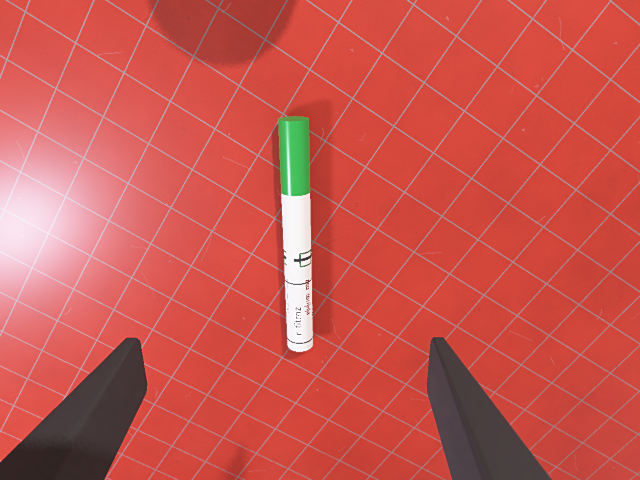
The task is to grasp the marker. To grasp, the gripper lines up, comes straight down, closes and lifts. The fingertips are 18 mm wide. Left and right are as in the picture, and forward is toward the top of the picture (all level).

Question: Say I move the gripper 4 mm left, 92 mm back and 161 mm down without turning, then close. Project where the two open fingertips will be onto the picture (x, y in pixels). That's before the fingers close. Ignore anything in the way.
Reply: [240, 328] and [359, 328]

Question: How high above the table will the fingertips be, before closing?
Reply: 8 mm

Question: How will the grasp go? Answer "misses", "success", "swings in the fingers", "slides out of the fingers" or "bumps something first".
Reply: success

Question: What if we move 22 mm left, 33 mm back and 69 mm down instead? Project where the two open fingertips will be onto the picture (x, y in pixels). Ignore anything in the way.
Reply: [156, 326] and [337, 326]

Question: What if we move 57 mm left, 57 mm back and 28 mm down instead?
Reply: [31, 446] and [240, 446]
